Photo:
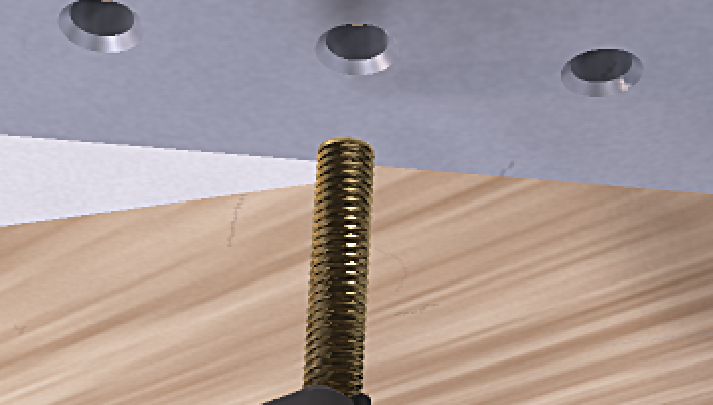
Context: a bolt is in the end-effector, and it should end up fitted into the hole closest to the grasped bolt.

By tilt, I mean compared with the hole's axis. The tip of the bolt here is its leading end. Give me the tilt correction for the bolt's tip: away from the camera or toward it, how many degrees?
Away from the camera, 2°
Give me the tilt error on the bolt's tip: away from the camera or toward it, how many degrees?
Toward the camera, 2°
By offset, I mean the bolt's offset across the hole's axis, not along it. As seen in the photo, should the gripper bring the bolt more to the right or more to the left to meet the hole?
It should bring it more to the right.
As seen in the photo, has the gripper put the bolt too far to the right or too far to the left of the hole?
It has put it too far to the left.
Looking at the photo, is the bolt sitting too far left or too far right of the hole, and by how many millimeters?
Too far left, 0.7 mm
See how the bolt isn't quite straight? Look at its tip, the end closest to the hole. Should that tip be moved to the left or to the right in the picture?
Left
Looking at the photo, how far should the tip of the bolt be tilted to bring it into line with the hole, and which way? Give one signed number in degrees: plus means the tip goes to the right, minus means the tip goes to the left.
-2°
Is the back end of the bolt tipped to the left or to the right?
left
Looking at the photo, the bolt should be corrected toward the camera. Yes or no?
Yes
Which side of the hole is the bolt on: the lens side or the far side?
the far side
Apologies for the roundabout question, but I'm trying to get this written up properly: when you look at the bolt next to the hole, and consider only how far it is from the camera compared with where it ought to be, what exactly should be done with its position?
Move it closer to the camera
